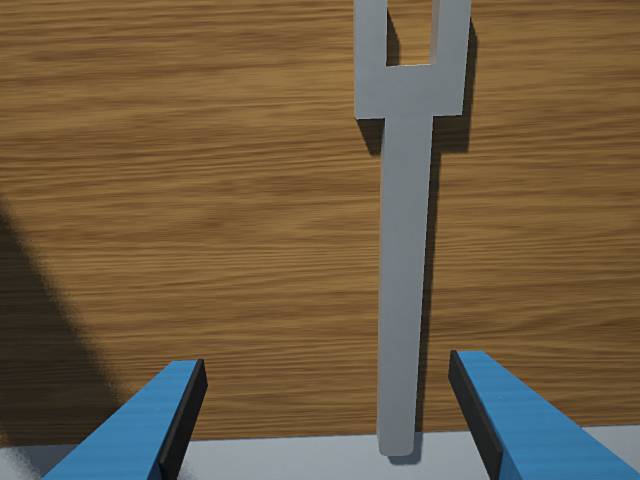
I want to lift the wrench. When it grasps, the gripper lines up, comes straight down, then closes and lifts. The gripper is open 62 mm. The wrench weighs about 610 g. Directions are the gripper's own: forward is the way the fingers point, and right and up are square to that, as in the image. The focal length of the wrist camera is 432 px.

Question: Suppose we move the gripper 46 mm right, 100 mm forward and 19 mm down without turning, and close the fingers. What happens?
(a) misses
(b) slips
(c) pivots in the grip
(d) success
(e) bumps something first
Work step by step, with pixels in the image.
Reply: Open fingertips: (353, 262) and (482, 257)
Their height above the table: 23 mm
Way in: clear.
Between the pads: nothing. They close 10 mm short of it.
Answer: a
